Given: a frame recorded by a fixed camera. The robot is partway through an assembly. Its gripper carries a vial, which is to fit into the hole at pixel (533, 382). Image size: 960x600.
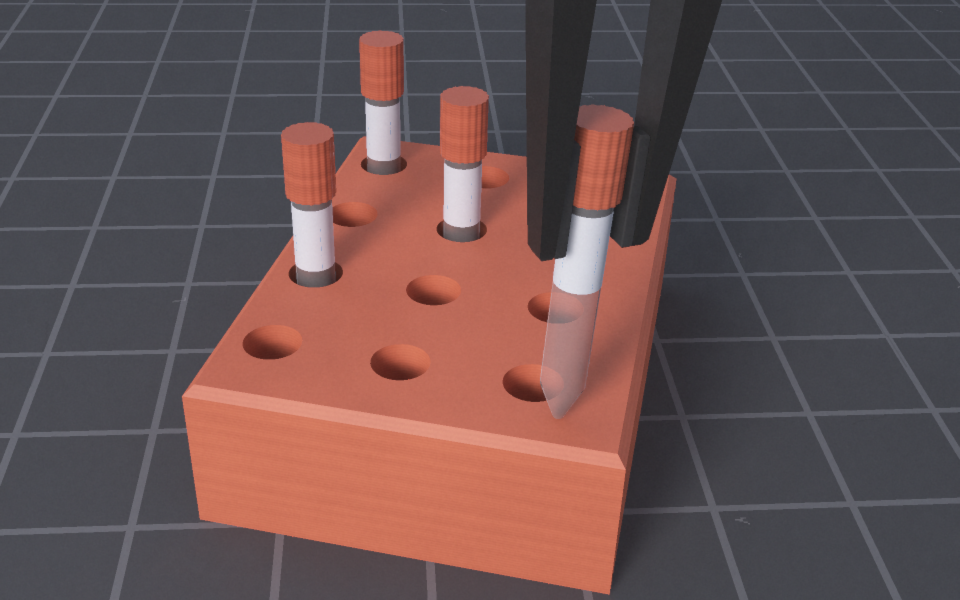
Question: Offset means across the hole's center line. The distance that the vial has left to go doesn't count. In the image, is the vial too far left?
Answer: No

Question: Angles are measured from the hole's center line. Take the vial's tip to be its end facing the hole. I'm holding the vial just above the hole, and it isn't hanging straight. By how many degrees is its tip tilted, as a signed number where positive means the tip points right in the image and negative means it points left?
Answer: -3°

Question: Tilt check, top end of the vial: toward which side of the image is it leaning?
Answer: Right

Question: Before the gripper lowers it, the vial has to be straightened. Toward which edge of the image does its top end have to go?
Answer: Left

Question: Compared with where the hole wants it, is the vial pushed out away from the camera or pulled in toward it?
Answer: Pulled in

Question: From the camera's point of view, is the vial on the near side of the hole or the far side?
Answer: The near side.

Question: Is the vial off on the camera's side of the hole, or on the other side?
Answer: the camera's side
